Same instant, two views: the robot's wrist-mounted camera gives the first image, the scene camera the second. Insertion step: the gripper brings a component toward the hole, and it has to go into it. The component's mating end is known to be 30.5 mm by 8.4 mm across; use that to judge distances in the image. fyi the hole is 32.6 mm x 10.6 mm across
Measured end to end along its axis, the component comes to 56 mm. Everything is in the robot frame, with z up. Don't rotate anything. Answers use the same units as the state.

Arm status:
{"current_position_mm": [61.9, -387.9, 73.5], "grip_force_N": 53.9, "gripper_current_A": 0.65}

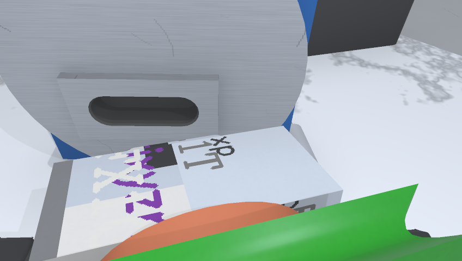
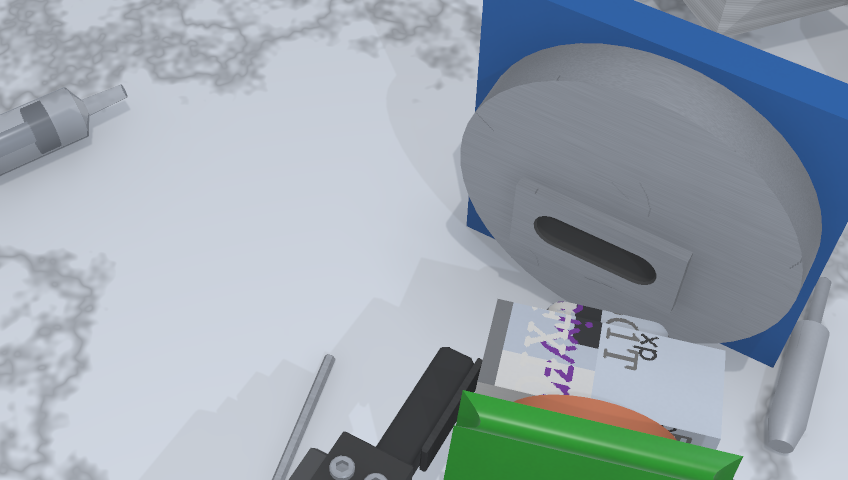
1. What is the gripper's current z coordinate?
73.5
